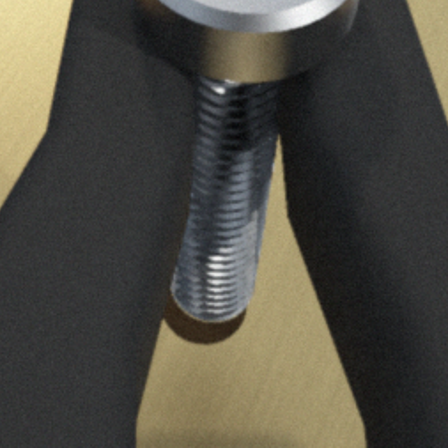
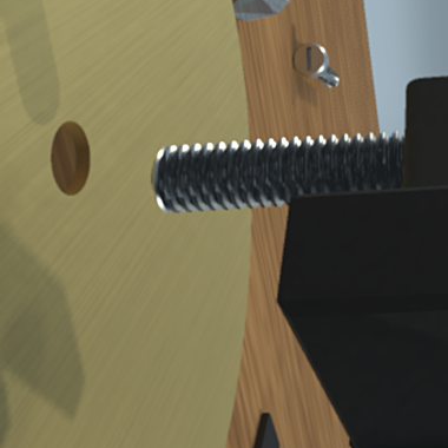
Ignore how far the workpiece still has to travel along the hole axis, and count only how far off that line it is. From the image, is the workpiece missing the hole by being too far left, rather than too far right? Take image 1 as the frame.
No
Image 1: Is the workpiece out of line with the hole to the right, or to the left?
right
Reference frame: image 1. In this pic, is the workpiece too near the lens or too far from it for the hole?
Too near
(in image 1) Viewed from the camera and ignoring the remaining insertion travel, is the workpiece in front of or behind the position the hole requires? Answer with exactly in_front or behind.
in_front
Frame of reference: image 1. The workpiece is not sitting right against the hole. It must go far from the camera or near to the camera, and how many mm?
Far from the camera, by 4.8 mm.
